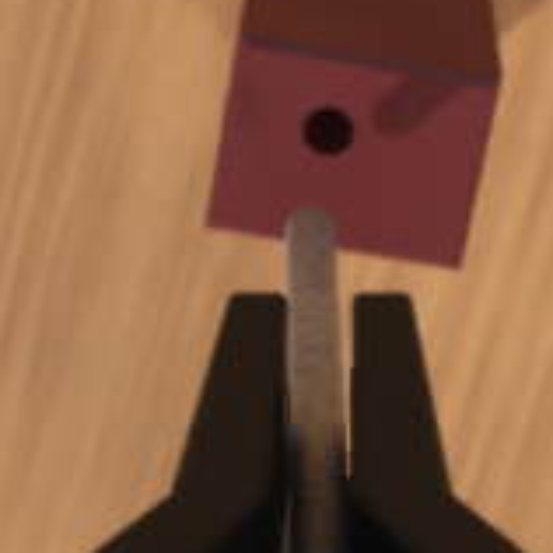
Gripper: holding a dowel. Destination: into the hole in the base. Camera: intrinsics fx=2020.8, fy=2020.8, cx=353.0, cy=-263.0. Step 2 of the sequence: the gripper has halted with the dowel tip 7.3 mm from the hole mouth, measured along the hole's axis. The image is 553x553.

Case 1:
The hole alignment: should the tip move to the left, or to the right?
Right
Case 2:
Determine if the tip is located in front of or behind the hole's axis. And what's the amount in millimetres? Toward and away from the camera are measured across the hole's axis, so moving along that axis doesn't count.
Behind, 5.2 mm
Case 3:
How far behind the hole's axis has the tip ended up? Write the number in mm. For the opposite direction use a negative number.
5.2
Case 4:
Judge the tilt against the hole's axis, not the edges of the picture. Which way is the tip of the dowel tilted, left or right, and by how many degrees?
Left, 3 degrees
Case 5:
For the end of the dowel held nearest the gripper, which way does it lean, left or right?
right
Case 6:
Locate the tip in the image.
[310, 227]
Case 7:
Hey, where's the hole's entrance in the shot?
[328, 131]
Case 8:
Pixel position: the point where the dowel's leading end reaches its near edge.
[311, 205]
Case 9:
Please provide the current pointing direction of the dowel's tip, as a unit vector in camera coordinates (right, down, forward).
[-0.04, -0.26, 0.97]
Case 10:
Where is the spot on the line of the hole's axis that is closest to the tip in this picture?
[326, 170]
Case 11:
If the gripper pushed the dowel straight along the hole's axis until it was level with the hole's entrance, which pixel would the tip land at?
[312, 186]
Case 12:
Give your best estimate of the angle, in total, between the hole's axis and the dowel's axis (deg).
3°
